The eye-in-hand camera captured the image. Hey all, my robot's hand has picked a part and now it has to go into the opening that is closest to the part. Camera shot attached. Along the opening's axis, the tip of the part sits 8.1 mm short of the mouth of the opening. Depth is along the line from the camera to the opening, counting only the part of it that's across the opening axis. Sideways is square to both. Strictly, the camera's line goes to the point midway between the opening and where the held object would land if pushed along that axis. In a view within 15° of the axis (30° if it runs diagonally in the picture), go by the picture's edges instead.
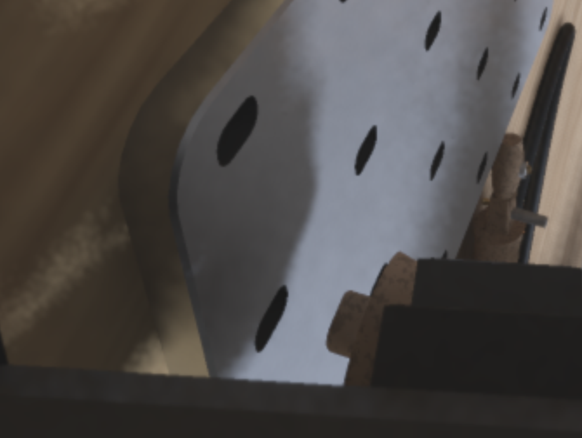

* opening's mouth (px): (271, 318)
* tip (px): (338, 319)
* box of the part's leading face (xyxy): [325, 289, 350, 350]
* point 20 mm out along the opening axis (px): (418, 368)
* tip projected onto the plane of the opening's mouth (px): (281, 300)

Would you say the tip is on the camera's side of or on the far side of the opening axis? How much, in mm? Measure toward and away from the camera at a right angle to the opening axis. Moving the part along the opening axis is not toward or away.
far side, 1.2 mm

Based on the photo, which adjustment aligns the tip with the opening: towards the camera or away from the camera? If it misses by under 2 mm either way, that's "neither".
neither

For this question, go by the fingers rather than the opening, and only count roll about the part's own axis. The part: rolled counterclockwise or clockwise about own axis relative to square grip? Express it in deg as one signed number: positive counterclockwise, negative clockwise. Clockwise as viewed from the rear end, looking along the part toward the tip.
14
